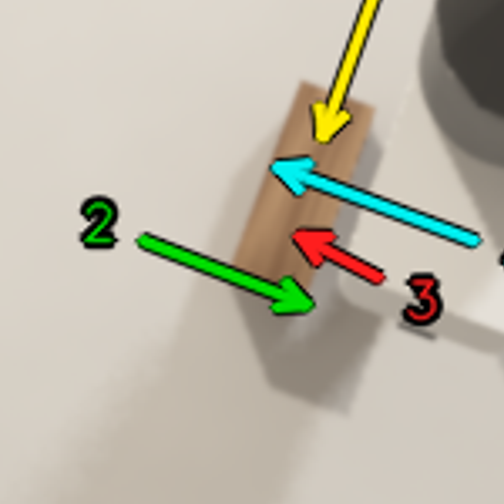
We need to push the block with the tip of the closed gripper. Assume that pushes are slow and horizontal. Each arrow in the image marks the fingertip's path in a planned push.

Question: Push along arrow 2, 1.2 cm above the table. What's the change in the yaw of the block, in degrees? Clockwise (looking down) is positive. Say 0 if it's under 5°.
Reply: -42
